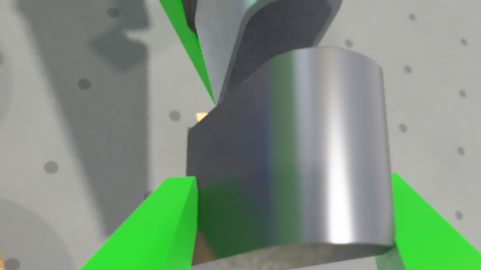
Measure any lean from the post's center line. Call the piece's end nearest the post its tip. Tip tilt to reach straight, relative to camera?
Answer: 4° toward the camera.
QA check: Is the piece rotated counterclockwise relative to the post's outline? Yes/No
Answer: No
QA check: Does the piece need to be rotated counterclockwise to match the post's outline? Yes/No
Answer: Yes
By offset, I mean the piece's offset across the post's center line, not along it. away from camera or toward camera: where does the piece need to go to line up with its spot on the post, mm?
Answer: toward camera, 7.2 mm
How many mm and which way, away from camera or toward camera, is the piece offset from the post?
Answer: 7.2 mm away from the camera.
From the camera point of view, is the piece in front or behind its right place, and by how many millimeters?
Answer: Behind, 7.2 mm
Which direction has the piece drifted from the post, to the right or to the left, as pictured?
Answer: It has drifted to the left.
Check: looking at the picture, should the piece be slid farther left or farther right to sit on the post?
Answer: Farther right
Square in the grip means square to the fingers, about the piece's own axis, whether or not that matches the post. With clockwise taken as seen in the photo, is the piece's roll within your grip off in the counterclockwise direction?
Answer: No
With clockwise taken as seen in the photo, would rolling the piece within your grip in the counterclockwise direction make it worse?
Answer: No
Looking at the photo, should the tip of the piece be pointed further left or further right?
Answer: It should be pointed further left.
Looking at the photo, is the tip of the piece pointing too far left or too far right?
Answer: It's pointing too far right.
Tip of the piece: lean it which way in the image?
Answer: Left
